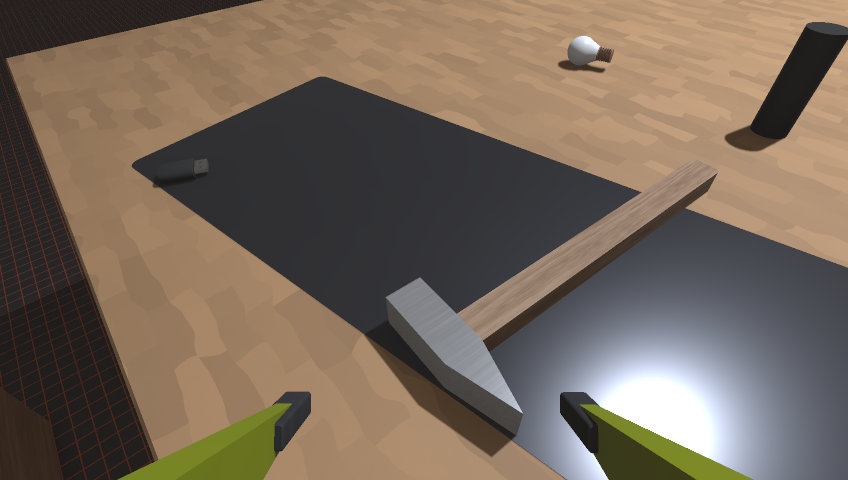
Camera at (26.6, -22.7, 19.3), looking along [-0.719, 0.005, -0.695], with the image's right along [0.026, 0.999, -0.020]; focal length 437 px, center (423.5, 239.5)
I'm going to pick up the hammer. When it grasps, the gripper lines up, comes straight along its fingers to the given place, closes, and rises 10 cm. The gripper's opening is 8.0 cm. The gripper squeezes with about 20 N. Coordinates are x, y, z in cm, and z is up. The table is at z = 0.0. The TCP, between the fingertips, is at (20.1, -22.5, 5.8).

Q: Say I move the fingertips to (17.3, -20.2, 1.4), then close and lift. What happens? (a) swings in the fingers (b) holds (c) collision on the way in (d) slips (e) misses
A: b
